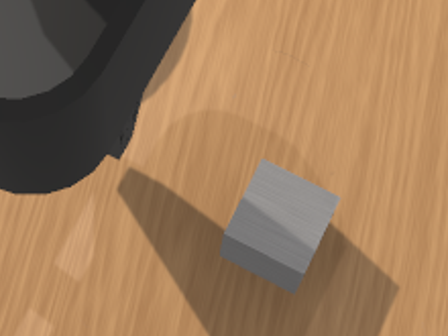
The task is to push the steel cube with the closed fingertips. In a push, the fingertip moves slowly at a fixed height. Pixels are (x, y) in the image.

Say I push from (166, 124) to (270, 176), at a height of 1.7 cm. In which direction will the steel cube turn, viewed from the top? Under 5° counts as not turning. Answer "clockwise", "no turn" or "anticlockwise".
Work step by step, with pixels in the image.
In the image, it goes mostly right.
The center of mass is at (278, 227).
The push's line passes above the center of mass.
Pushing right, above the center of mass, turns it clockwise.
Answer: clockwise
